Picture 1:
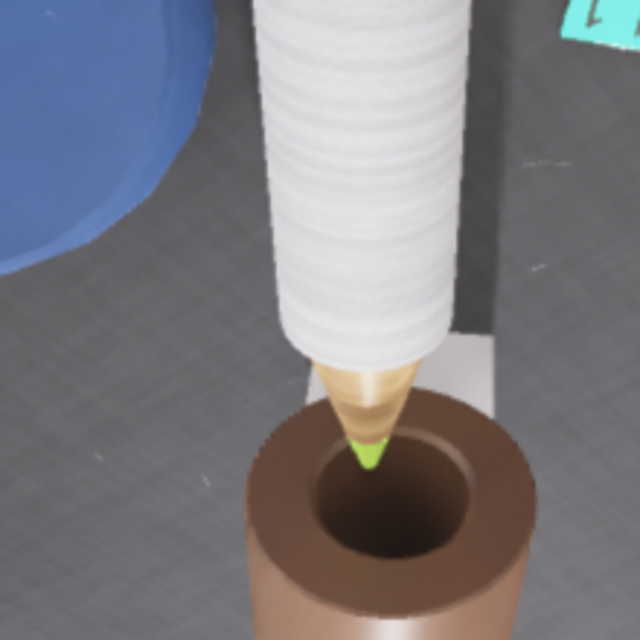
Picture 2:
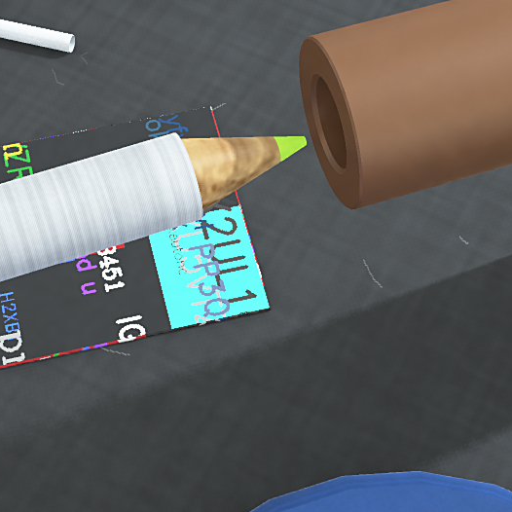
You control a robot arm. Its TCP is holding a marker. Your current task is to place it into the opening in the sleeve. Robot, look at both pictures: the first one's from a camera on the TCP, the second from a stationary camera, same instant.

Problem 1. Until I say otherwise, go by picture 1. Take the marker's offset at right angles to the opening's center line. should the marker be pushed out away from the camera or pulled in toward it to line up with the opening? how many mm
pushed out away from the camera, 1 mm

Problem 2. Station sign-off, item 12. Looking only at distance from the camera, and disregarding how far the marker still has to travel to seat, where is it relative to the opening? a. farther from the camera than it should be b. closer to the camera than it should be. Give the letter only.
b

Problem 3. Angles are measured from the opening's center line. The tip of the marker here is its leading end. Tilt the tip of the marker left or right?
Left

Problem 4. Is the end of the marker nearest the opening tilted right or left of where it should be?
right

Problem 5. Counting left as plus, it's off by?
3 mm
